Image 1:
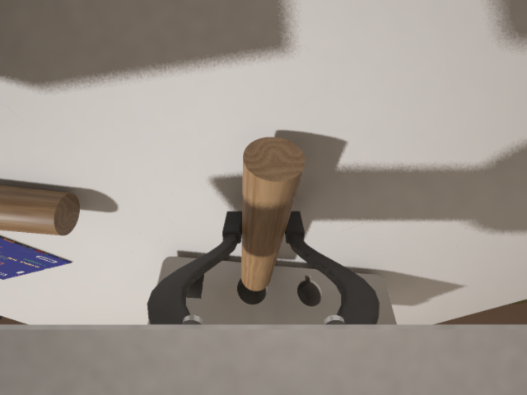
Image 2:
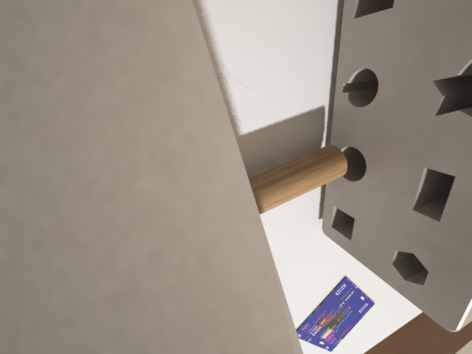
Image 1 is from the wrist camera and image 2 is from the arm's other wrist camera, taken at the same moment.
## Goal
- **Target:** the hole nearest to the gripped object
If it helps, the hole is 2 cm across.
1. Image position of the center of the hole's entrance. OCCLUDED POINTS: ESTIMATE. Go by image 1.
[252, 288]
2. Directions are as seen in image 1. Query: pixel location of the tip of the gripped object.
[256, 275]
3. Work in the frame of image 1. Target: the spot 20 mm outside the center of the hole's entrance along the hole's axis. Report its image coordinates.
[259, 278]
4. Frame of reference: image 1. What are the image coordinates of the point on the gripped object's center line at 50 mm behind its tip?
[261, 240]
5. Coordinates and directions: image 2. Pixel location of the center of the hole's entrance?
[350, 164]
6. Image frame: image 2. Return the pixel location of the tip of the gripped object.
[333, 160]
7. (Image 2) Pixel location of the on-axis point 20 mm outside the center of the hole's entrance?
[322, 171]
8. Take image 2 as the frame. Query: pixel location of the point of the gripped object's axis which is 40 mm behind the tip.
[274, 187]
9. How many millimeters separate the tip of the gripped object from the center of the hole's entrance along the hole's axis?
5.8 mm
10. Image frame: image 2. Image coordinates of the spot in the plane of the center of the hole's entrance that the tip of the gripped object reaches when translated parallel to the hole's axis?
[341, 158]
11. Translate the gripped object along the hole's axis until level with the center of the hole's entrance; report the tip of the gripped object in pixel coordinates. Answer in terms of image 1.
[254, 278]
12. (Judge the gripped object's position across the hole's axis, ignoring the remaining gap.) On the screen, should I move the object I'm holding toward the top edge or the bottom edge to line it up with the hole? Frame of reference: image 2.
bottom
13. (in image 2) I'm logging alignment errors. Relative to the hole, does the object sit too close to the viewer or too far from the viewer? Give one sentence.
It sits too far from the viewer.
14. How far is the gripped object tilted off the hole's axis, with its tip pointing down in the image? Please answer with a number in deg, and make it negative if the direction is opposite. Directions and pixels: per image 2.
-8
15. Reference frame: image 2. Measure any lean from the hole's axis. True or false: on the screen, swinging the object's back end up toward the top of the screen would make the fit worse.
False
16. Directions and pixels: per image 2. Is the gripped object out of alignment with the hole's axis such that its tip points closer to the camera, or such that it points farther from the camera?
closer
